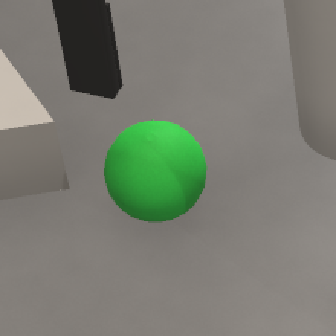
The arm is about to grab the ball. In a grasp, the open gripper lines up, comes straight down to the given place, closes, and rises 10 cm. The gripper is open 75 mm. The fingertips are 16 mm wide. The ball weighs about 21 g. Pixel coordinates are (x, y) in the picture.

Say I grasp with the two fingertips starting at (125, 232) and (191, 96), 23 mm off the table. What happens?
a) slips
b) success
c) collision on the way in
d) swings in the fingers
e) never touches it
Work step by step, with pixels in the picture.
Way in: clear.
The fingers overlap it by 18 mm from their tips.
Width at the pads: 39 mm
Once gripped, the pads press on it about 10° from head-on.
Weight: about 21 g
Center of mass: (155, 171), 1 mm horizontally from the middle of where it's gripped
The pads can hold that.
Answer: b
